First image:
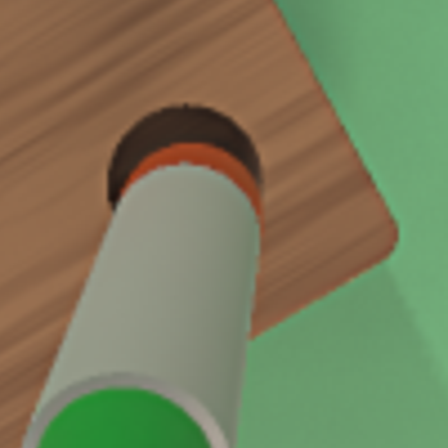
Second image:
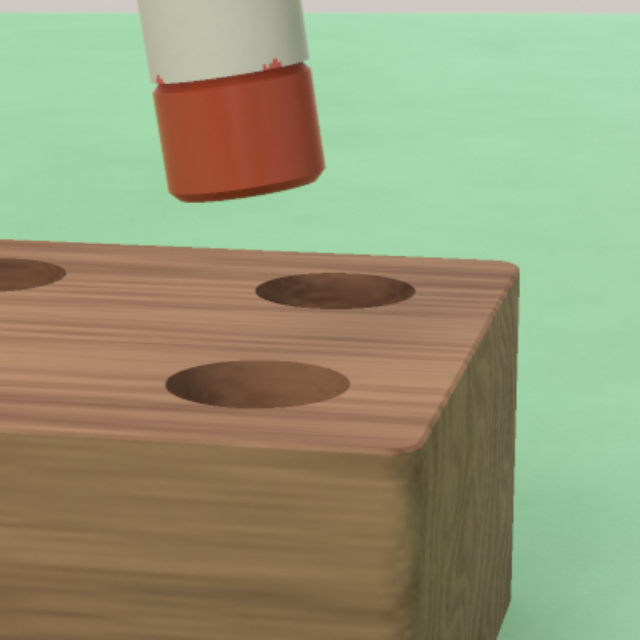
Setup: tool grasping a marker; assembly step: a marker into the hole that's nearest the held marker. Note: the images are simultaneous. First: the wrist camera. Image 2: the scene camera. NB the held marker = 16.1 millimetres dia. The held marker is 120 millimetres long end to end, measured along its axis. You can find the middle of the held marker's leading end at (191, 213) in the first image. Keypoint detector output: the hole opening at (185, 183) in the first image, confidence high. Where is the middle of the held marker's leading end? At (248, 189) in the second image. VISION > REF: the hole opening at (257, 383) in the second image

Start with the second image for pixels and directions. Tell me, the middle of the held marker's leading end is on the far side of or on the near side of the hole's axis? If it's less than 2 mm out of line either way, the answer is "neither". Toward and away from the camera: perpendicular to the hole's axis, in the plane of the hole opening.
neither
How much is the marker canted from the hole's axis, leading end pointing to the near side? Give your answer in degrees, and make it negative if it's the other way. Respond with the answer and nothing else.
4
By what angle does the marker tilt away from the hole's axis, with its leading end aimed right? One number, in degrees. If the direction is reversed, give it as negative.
8
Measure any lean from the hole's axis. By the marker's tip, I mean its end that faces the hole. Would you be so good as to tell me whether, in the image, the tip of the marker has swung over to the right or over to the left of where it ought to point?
It has swung 8° over to the right.
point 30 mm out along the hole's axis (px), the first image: (212, 231)
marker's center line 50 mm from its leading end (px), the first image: (159, 340)
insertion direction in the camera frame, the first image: [-0.08, -0.35, 0.93]
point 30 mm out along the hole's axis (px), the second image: (255, 92)
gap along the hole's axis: 20.1 mm
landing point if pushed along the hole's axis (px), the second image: (249, 381)
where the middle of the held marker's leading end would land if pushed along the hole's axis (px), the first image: (175, 182)
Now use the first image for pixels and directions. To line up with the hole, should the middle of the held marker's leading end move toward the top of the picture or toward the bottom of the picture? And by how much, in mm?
down, 0.2 mm
